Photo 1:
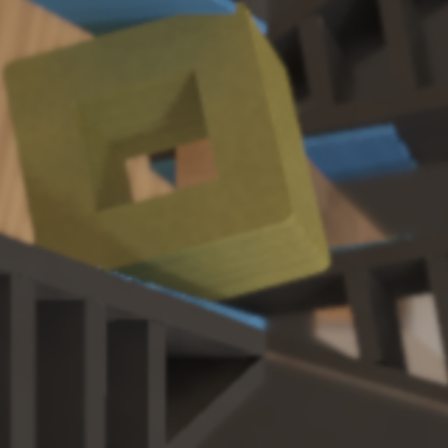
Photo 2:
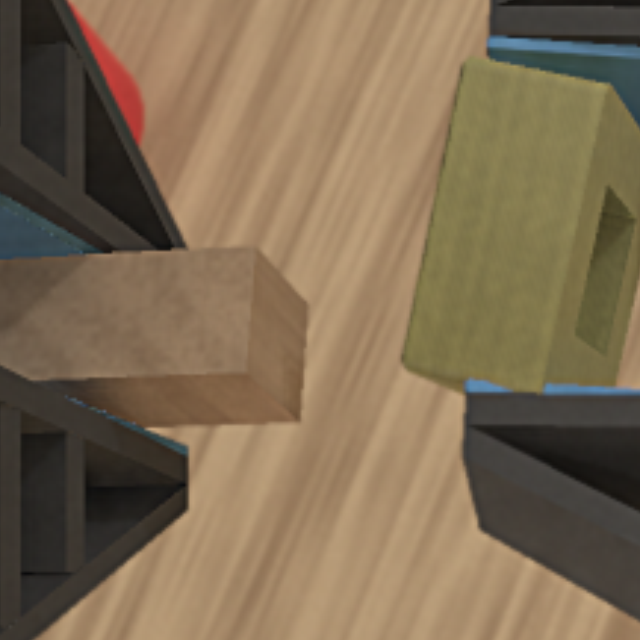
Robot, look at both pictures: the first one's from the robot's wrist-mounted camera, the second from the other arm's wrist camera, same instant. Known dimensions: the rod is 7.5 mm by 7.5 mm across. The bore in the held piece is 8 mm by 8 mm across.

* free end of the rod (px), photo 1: [226, 175]
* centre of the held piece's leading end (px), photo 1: [193, 196]
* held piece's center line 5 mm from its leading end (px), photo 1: [163, 161]
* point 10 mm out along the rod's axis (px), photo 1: [182, 140]
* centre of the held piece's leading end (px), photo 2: [474, 245]
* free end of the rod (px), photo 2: [278, 337]
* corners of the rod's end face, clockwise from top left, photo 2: [255, 245], [309, 305], [300, 422], [245, 372]
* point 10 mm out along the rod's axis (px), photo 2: [445, 330]
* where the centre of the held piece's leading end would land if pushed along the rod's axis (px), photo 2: [274, 255]
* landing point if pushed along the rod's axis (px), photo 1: [245, 233]
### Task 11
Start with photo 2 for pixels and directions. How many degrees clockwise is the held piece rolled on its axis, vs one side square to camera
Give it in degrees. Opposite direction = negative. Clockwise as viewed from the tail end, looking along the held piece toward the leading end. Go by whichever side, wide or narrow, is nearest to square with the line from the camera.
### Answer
8
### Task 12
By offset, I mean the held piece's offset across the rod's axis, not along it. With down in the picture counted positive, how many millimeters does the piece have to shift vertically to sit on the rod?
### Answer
4.5 mm
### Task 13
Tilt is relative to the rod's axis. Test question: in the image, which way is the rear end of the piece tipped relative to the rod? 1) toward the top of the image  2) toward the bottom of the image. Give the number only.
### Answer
2
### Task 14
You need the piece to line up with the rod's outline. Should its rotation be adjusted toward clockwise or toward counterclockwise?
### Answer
It should be adjusted toward clockwise.
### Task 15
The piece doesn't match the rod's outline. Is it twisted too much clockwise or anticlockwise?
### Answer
anticlockwise
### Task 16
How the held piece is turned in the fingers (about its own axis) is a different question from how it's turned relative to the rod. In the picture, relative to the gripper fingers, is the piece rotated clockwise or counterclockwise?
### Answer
It's rotated counterclockwise.
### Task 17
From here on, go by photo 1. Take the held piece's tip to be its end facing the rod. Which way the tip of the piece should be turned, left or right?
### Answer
It should be turned to the left.
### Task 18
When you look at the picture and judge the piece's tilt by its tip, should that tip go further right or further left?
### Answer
The tip should go further left.
